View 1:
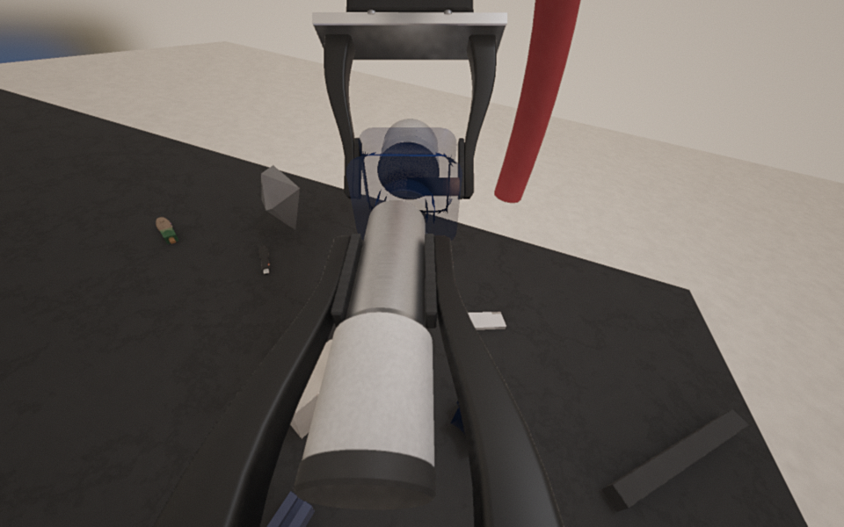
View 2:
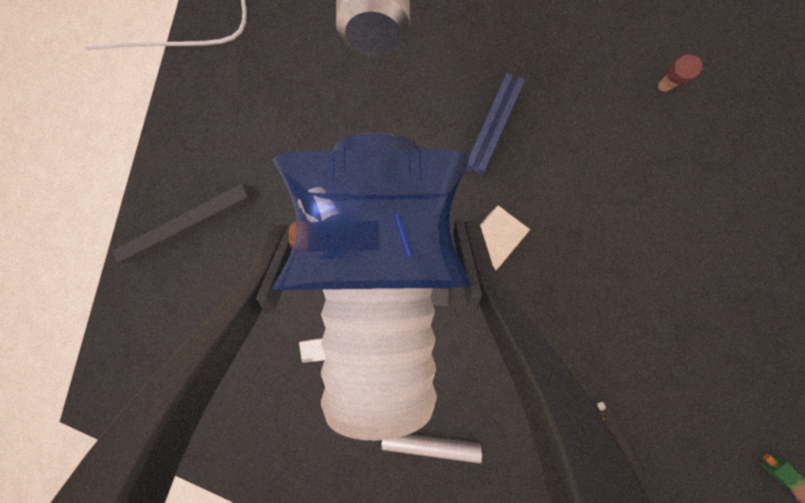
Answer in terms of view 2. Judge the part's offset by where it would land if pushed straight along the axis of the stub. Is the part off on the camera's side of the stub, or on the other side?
the other side

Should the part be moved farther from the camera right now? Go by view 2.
No

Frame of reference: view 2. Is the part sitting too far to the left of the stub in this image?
No

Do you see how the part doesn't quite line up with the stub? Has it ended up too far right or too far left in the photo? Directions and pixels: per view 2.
It's ended up too far right.
